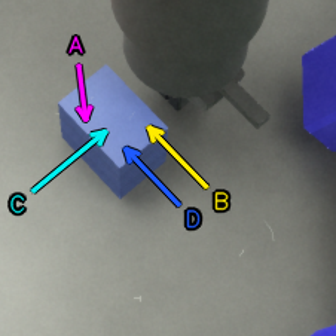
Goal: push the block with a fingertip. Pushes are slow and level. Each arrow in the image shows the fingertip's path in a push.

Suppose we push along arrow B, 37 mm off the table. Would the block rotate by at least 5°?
Yes
